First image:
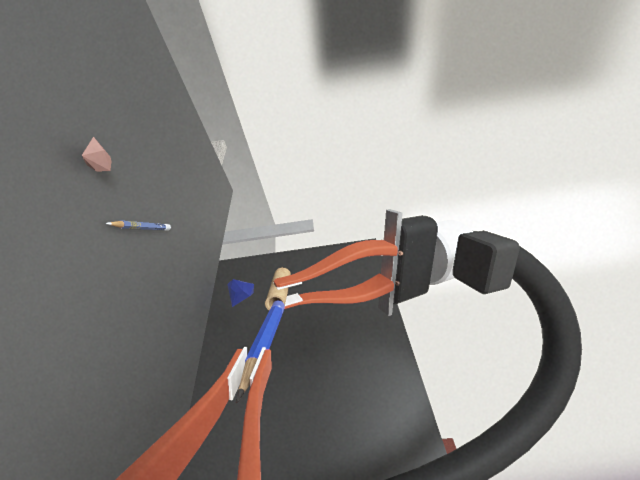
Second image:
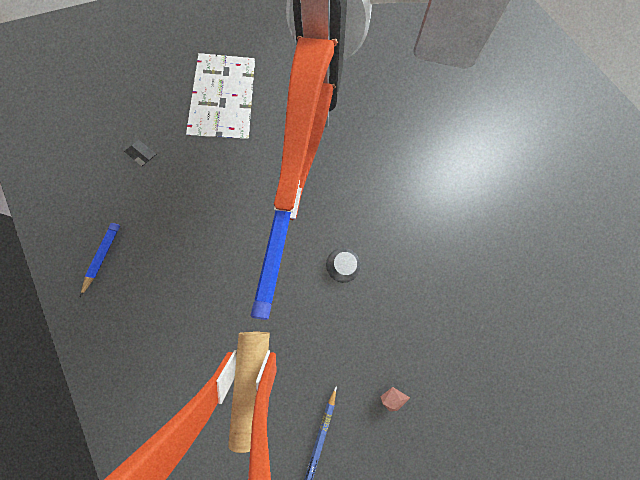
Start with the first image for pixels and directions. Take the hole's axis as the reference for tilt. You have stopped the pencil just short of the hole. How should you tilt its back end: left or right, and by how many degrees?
Right, 5°
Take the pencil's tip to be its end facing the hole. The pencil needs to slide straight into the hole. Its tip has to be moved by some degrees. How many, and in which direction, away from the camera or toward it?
7 degrees, toward the camera.
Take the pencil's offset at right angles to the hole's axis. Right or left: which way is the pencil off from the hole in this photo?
It's off to the right.
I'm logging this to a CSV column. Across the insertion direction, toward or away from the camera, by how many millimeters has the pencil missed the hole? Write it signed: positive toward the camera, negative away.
4.0
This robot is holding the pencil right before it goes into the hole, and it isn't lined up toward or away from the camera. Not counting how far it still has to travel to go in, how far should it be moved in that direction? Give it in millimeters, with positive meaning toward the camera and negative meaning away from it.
-4.0 mm
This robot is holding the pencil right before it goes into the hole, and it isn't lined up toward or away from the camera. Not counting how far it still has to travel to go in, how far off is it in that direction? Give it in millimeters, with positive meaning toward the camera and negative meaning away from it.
+4.0 mm
